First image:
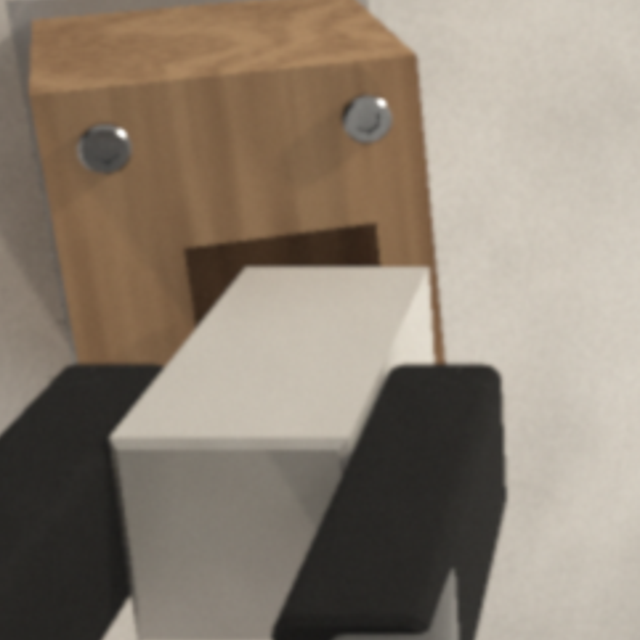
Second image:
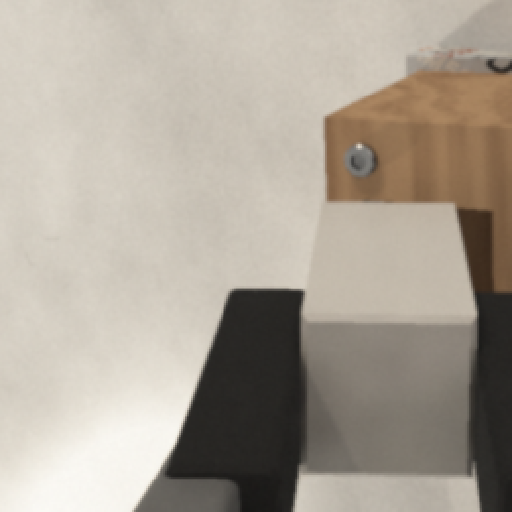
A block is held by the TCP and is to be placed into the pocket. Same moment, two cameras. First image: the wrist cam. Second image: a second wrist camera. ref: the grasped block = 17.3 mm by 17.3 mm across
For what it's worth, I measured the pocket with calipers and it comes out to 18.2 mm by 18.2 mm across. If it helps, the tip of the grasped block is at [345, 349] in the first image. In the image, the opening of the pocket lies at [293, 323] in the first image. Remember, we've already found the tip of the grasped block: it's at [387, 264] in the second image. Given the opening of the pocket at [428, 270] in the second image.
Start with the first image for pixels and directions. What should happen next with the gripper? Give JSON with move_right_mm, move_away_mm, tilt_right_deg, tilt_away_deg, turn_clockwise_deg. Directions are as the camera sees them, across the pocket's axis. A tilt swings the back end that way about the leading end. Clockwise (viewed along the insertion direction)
{"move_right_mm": -3.5, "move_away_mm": -2.9, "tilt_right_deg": 19, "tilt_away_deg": 6, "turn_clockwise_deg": -2}
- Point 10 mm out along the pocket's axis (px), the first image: [307, 358]
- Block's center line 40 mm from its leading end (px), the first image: [238, 547]
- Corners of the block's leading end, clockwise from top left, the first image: [254, 271], [423, 271], [432, 425], [269, 425]
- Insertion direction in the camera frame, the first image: [-0.35, -0.33, 0.88]
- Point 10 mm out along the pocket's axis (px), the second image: [403, 295]
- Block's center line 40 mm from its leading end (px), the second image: [388, 398]
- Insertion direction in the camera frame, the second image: [0.37, -0.17, 0.91]
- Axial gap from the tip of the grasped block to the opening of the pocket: 4.4 mm
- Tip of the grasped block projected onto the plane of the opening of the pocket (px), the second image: [398, 254]
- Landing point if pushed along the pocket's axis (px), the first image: [337, 334]
